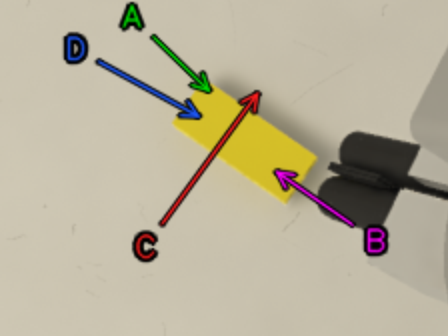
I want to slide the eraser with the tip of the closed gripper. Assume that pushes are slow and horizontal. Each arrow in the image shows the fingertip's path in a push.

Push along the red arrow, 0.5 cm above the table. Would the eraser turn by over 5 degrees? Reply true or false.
true

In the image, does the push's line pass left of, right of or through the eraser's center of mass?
Left of it

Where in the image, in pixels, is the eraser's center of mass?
(245, 142)

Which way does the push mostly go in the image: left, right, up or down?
up
